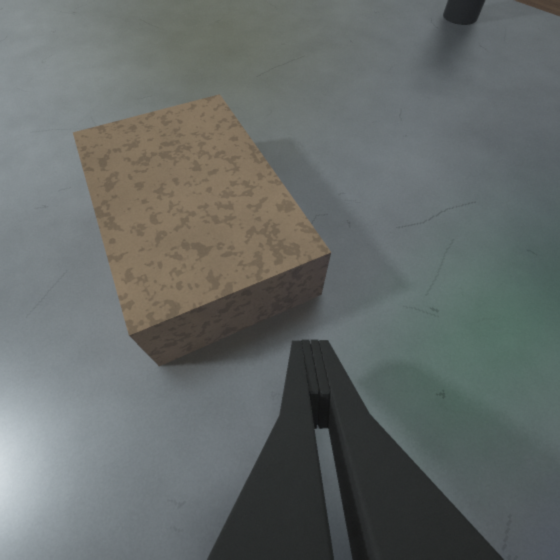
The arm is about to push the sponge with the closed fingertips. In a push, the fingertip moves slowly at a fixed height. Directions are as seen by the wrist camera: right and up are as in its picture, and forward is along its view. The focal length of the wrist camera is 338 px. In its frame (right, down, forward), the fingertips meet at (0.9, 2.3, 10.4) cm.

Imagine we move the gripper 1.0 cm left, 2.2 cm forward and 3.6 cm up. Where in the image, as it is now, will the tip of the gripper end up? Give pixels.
(277, 245)

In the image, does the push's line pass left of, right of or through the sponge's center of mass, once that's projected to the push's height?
Right of it

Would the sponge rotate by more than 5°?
Yes.
